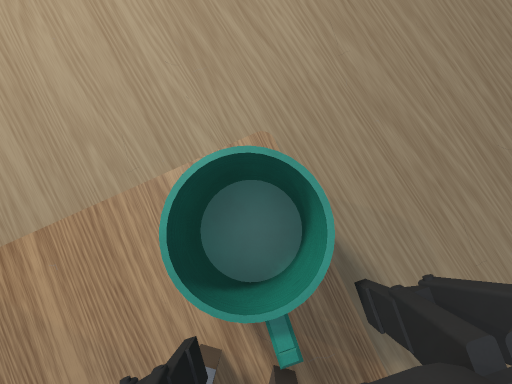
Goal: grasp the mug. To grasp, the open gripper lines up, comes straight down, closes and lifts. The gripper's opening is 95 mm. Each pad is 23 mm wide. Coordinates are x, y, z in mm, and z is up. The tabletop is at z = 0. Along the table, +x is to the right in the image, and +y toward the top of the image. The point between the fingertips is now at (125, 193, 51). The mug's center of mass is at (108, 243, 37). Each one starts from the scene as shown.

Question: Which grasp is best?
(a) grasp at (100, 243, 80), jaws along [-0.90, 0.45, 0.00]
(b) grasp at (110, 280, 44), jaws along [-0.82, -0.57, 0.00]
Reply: (a)

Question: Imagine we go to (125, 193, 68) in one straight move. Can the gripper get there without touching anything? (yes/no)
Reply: yes

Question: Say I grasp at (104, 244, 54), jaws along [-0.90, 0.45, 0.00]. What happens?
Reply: It's held firmly, and lifts cleanly.

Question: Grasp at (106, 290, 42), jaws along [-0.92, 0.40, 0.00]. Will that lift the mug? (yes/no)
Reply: no

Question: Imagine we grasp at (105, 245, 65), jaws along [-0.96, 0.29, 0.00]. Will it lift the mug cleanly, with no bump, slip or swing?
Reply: Yes.

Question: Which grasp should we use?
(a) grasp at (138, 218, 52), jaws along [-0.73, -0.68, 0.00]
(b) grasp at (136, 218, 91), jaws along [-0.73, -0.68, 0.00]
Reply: (a)

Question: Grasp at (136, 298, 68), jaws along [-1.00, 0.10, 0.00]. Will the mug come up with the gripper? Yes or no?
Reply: No

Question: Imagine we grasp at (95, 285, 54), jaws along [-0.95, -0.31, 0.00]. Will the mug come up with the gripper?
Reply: No

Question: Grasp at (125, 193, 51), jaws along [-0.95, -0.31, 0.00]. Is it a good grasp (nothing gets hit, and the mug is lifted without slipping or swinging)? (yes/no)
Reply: yes

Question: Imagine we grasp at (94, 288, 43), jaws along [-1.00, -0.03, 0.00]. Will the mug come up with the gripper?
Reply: No

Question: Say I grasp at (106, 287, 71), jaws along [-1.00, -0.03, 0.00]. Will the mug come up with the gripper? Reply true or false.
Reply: false

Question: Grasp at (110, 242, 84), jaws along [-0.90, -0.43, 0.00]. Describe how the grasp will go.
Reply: It's held firmly, and lifts cleanly.
